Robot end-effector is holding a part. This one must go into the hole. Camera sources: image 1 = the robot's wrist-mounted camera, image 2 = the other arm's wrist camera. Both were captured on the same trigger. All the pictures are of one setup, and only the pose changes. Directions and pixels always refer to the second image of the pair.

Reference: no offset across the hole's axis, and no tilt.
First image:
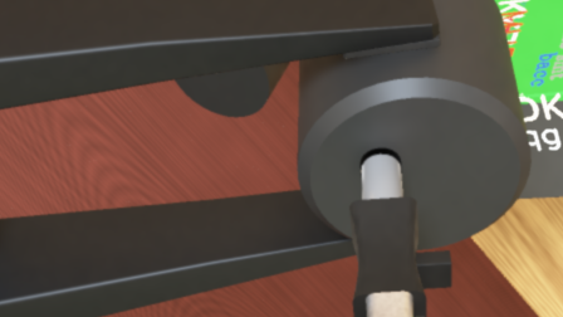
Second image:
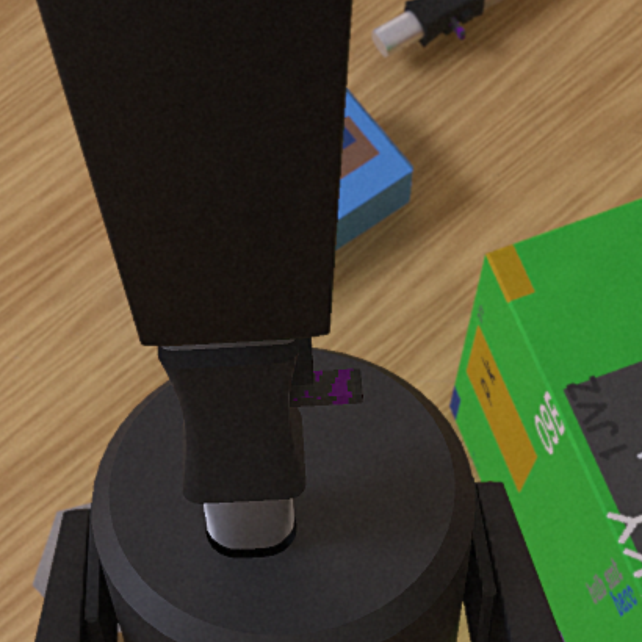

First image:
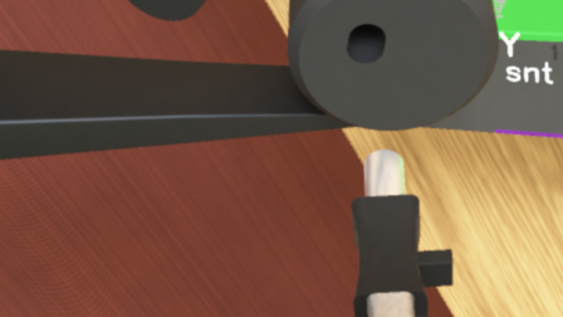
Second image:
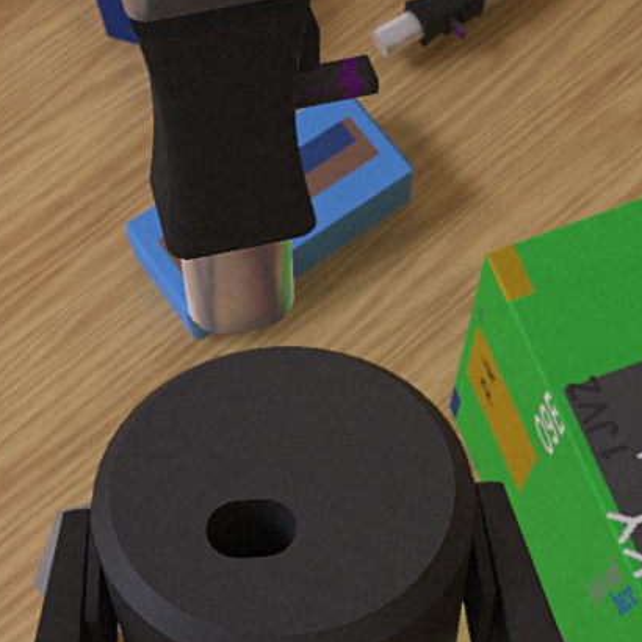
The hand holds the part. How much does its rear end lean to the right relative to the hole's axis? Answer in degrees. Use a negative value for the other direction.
0
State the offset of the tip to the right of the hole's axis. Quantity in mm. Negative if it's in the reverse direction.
1.2
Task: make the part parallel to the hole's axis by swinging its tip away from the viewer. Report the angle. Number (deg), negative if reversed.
0
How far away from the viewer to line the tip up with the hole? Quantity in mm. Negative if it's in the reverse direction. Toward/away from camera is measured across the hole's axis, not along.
-2.0
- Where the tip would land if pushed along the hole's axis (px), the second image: (261, 509)

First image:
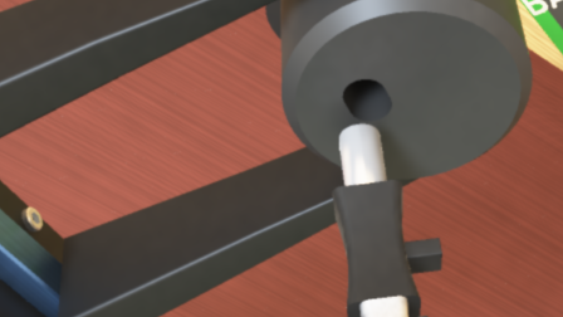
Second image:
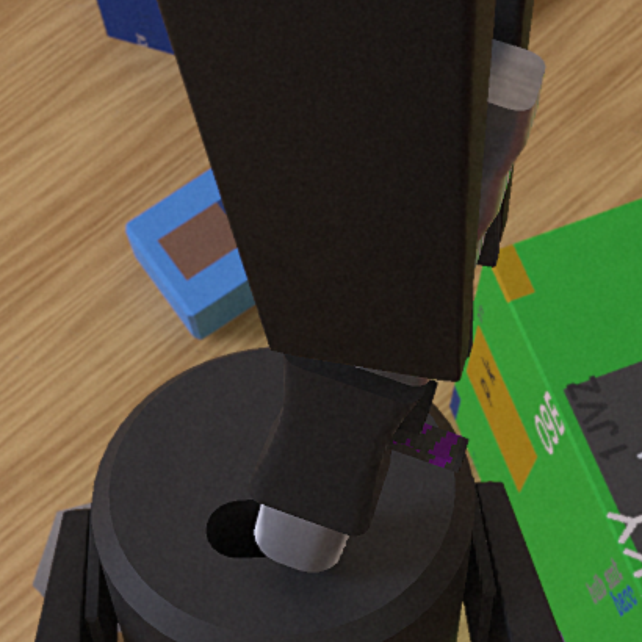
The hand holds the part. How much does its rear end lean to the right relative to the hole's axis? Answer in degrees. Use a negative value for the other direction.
12
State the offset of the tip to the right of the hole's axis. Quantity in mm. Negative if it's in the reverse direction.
4.4
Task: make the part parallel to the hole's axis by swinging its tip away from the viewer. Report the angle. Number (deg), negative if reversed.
-1
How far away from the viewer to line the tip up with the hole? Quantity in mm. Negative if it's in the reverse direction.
3.6
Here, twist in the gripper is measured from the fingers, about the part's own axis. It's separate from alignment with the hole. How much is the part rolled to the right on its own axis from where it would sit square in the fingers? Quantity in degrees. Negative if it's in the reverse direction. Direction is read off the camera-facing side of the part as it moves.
-1
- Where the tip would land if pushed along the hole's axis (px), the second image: (299, 555)

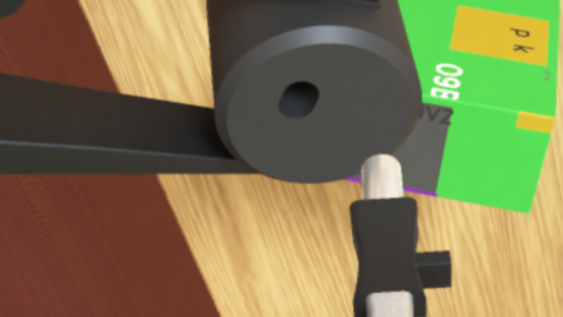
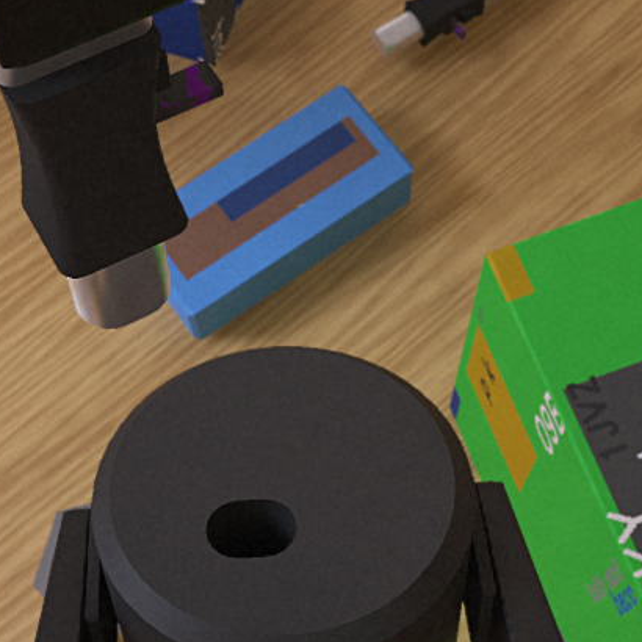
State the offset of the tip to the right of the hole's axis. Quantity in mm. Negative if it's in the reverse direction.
-8.1
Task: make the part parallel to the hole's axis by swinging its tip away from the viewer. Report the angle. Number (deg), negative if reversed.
-7
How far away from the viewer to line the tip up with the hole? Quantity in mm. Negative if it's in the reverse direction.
-9.1
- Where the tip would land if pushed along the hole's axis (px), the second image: (158, 466)

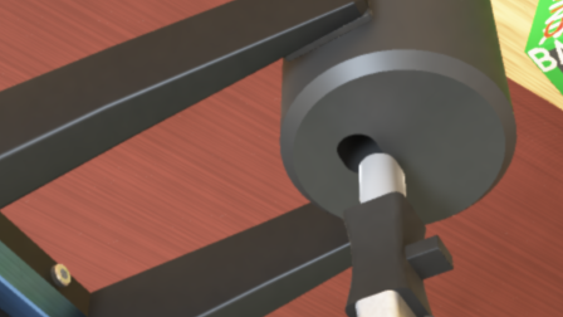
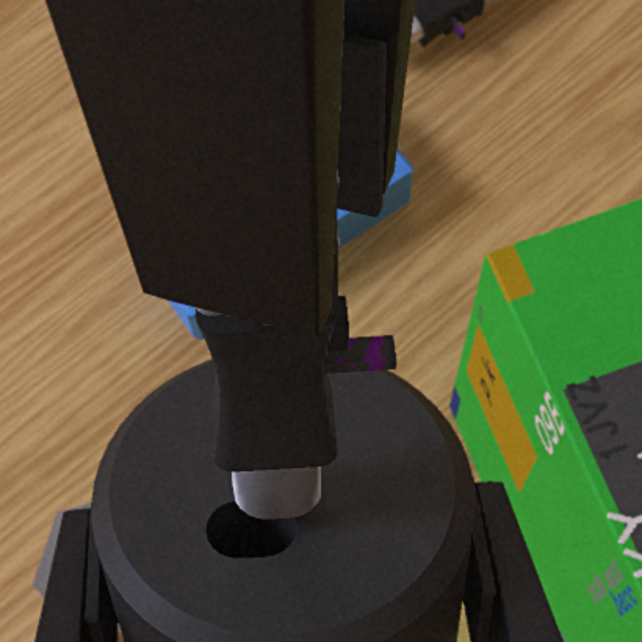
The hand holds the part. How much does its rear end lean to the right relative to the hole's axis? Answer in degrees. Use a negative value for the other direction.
1
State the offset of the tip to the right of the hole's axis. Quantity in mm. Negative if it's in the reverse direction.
2.9
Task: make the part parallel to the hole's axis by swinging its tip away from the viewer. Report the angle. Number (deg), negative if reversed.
0
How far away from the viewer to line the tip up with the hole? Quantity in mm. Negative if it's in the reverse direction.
-2.2
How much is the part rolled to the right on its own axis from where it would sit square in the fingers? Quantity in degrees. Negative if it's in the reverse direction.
23
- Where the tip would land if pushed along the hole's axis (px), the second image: (278, 506)
